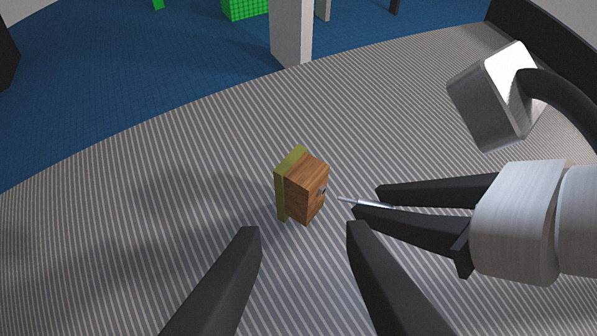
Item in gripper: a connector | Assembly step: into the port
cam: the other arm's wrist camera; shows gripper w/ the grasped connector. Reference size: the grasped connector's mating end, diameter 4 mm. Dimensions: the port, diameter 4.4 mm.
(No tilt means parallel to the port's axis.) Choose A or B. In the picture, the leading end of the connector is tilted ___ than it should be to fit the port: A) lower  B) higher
A

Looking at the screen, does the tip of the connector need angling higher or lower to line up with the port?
Higher

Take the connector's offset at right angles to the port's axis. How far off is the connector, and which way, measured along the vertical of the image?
1.5 mm toward the top
